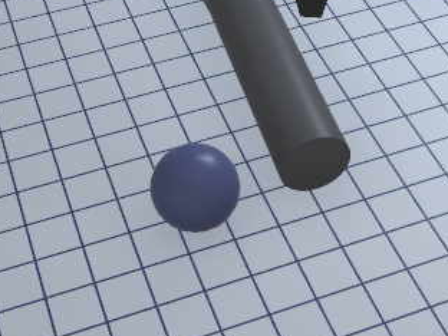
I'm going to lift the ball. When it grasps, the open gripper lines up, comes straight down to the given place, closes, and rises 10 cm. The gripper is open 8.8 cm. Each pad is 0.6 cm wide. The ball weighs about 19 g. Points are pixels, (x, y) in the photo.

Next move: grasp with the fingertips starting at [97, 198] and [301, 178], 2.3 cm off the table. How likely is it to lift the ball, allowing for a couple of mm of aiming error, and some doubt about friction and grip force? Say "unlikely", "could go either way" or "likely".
likely
